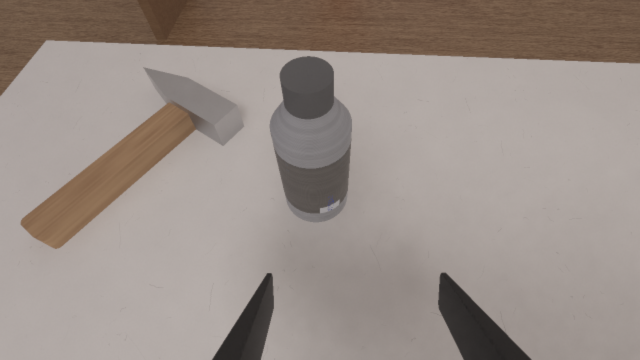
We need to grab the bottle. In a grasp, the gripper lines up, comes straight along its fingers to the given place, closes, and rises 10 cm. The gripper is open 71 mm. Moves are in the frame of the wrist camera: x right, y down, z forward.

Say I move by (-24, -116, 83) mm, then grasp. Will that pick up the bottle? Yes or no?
Yes

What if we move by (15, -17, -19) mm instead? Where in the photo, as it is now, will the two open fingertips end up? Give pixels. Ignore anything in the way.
(307, 259) and (496, 259)

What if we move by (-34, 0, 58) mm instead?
(229, 259) and (348, 258)

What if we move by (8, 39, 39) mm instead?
(298, 339) and (429, 340)

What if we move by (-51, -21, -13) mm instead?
(140, 247) and (318, 246)
